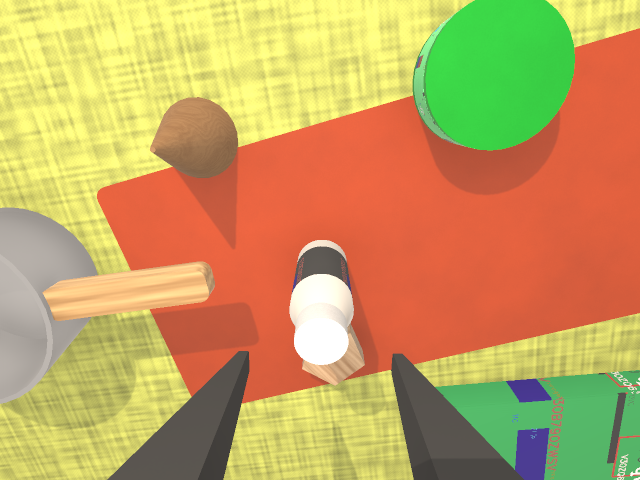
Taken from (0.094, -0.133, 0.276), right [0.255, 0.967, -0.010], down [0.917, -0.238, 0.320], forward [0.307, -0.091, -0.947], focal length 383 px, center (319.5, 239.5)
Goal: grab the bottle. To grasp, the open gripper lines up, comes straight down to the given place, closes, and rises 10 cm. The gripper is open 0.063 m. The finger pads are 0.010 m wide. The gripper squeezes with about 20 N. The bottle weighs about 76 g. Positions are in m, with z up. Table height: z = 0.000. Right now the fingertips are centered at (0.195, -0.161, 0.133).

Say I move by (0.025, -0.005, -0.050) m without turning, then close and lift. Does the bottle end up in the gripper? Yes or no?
No

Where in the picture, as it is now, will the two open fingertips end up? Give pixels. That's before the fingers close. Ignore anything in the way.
(270, 344) and (377, 346)

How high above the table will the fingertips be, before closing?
0.083 m

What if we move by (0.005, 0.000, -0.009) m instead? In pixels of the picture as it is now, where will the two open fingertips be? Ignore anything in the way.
(255, 357) and (390, 359)

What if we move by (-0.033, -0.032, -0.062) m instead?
(198, 257) and (308, 259)

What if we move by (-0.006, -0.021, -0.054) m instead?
(229, 301) and (338, 303)

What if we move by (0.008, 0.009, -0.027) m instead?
(280, 335) and (402, 337)
